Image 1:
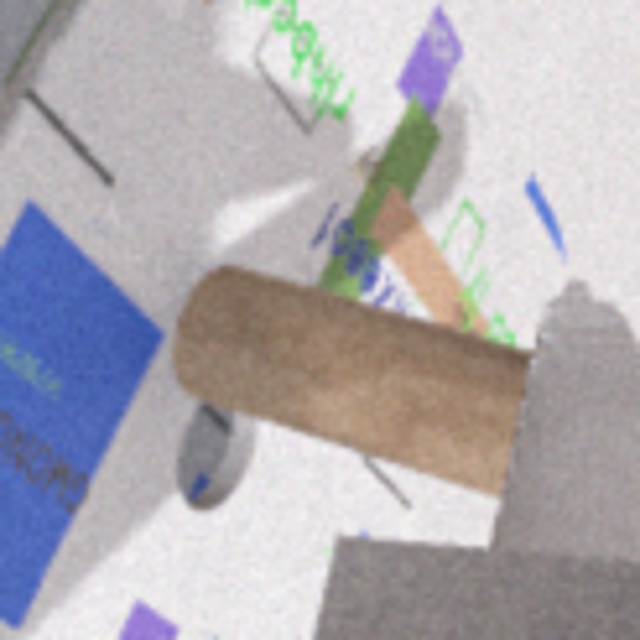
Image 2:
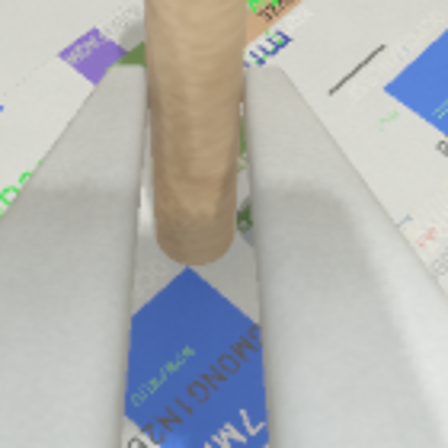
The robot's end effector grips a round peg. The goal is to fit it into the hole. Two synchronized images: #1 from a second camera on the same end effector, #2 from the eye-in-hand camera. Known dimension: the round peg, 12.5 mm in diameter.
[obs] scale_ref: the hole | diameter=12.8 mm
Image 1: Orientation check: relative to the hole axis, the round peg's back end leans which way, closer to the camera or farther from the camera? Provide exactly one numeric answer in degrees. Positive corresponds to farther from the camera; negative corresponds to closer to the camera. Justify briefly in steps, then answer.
Tip at (216, 331)
30 mm back along its center line: (508, 422)
If it were straight, that would be at (508, 423)
The difference has a component of 0.1 px closer to the camera
At about 5.01 px/mm, that's 0.1 / 5.01 = 0.0 mm
Its back end leans asin(0.0 / 30) = 0° that way
So: 0
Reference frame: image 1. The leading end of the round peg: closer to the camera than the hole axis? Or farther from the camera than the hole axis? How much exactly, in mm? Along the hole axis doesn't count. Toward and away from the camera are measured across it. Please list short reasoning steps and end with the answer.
Image 1: tip at (216, 331), hole at (218, 448)
Image 2: tip at (194, 231), hole at (276, 220)
Let g be the gap along the axis, d the offset away from image 1's camera, and s the offset downward in image 1
s ≈ -10.0 mm
In image 1 it looks -3.7 mm out along the axis: 0.84 g + 0.54 d + 0.02 s = -3.7
In image 2 it looks -3.2 mm out along the axis: 0.52 g + 0.8 d - 0.31 s = -3.2
Solving: g = 1.5 mm, d = -8.9 mm
So: Closer, 8.9 mm
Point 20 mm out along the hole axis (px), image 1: (398, 510)
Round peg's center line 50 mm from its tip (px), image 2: (195, 21)
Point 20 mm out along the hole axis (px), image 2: (284, 149)
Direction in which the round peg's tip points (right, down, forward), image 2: [0.01, 0.58, 0.82]
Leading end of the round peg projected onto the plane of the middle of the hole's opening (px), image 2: (194, 235)
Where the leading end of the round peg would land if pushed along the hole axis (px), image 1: (203, 328)
